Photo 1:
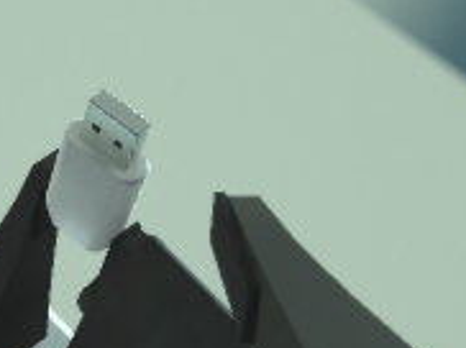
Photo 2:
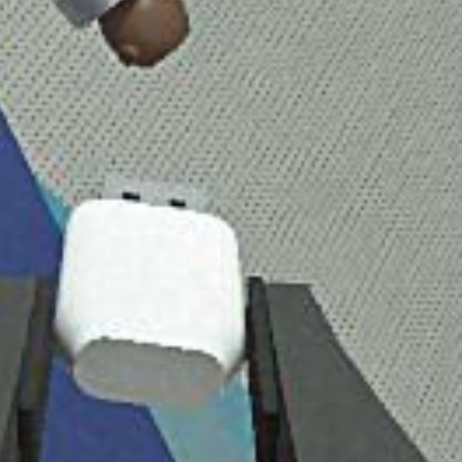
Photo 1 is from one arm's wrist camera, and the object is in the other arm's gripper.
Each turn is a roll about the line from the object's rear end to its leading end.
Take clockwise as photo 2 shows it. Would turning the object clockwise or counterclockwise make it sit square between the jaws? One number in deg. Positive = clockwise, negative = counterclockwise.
-8.5
